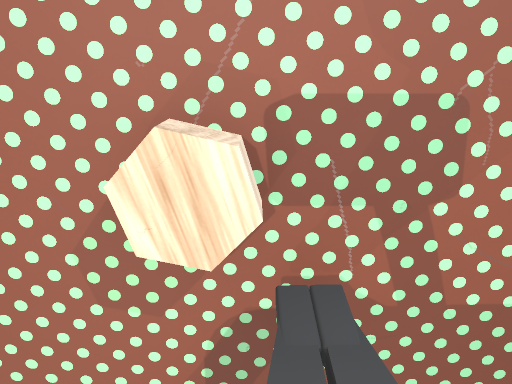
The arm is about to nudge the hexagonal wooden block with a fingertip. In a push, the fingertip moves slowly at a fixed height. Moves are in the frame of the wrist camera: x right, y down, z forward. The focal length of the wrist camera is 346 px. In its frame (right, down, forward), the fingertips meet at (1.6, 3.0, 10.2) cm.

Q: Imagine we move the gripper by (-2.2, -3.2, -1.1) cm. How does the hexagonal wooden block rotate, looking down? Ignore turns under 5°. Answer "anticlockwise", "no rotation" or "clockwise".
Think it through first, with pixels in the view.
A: The push goes from (308, 293) to (230, 184).
In the view, it goes mostly up.
The center of mass is at (190, 194).
The push's line passes right of the center of mass.
Pushing up, right of the center of mass, turns it counterclockwise.
Answer: anticlockwise
